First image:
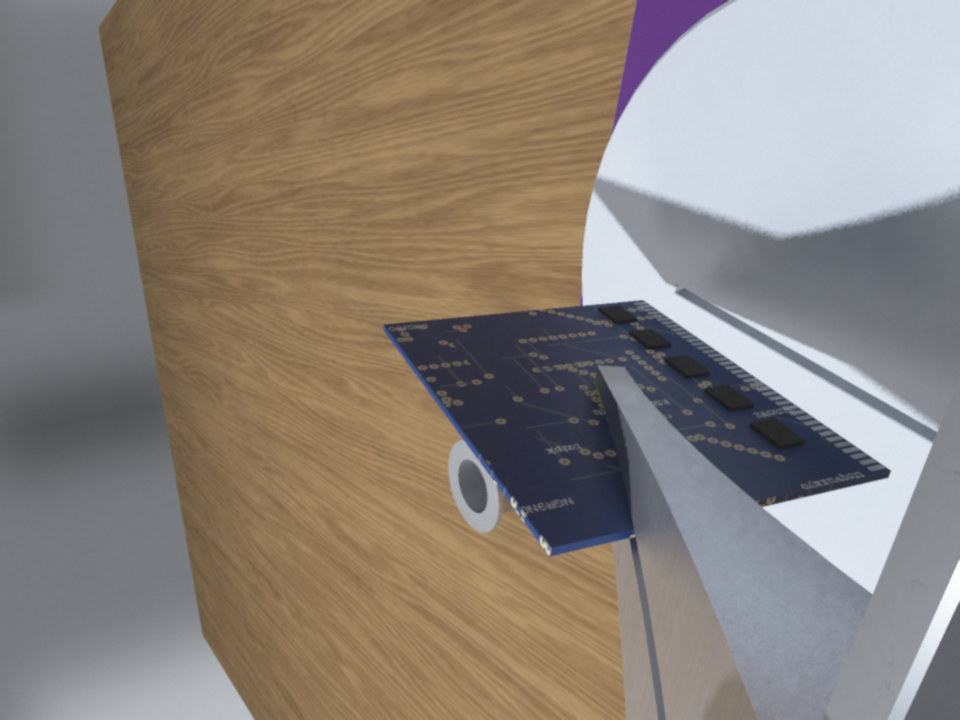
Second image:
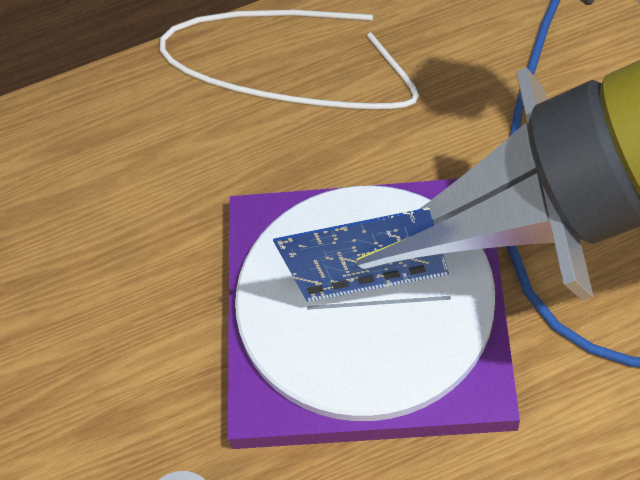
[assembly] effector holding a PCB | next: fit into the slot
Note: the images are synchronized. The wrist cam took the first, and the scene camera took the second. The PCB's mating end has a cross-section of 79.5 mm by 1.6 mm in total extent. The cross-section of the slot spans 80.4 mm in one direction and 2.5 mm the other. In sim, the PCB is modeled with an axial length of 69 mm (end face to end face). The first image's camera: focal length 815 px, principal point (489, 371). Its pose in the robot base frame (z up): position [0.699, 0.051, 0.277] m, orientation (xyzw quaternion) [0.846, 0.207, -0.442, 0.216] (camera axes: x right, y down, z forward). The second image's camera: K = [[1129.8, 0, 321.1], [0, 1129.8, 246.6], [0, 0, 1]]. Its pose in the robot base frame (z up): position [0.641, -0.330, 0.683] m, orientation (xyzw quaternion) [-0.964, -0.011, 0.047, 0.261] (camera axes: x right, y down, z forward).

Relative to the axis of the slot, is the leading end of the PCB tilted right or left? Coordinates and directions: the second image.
right
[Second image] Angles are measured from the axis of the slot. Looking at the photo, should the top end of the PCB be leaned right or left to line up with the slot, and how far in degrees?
Right, 9°
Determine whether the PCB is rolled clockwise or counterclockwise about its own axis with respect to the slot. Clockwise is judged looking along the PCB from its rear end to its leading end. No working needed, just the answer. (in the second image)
counterclockwise
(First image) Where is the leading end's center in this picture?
(744, 373)
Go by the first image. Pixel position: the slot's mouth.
(797, 358)
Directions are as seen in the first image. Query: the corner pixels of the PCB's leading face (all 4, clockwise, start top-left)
(647, 302), (884, 464), (881, 472), (646, 308)
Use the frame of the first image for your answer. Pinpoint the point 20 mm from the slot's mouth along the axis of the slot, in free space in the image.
(737, 374)
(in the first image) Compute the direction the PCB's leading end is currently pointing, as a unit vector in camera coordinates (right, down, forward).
[0.91, -0.11, 0.40]
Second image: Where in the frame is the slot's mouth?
(378, 302)
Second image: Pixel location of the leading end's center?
(377, 287)
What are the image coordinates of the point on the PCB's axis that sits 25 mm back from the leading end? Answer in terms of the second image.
(368, 265)
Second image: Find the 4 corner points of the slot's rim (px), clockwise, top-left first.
(308, 305), (448, 295), (448, 299), (308, 309)
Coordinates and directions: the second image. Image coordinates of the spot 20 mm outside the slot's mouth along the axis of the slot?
(376, 285)
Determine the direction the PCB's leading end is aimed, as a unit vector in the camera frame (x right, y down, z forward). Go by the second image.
[0.24, 0.48, 0.84]
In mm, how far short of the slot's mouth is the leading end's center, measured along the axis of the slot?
17.8 mm
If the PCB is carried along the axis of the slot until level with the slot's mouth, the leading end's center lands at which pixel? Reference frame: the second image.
(378, 302)
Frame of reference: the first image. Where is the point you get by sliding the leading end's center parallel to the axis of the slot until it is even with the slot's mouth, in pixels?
(797, 358)
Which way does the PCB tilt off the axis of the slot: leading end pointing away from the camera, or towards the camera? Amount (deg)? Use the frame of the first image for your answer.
7° towards
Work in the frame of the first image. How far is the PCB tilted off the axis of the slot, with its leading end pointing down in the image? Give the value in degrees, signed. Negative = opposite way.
+5
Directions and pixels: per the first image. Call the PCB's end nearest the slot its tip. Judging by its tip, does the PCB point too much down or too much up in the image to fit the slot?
down
